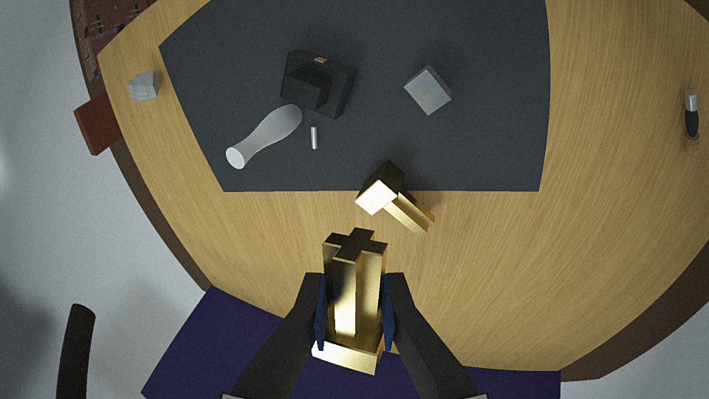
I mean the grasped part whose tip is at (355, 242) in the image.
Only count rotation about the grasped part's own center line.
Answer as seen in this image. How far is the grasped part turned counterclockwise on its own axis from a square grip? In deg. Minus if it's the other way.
-20

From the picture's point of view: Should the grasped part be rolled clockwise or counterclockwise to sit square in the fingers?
counterclockwise

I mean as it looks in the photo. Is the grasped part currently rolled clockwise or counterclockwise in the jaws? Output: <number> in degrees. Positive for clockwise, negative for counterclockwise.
20
